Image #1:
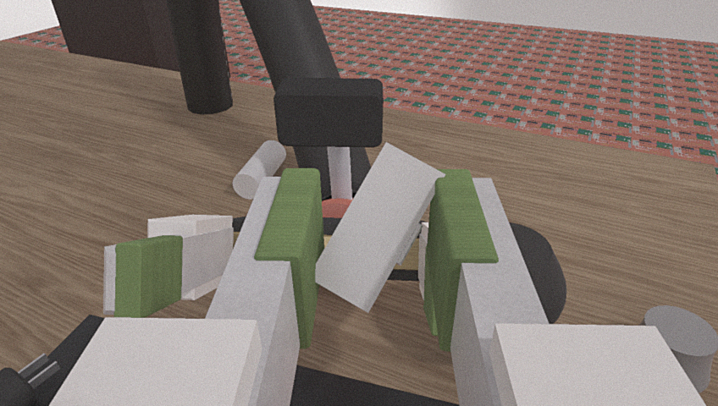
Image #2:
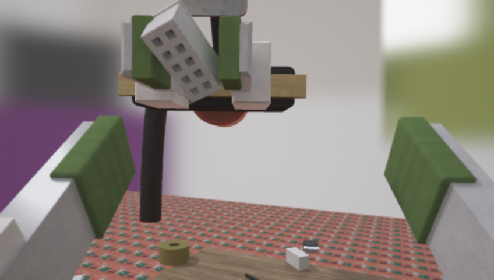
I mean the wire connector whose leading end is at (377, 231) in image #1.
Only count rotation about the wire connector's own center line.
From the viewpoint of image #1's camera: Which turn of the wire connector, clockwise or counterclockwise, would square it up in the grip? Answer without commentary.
counterclockwise
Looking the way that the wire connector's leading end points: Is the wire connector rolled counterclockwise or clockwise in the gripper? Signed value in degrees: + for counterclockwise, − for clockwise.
-29
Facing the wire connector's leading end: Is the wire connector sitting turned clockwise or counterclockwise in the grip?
counterclockwise
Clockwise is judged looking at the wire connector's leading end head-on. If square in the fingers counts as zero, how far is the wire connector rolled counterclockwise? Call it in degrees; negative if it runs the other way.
29
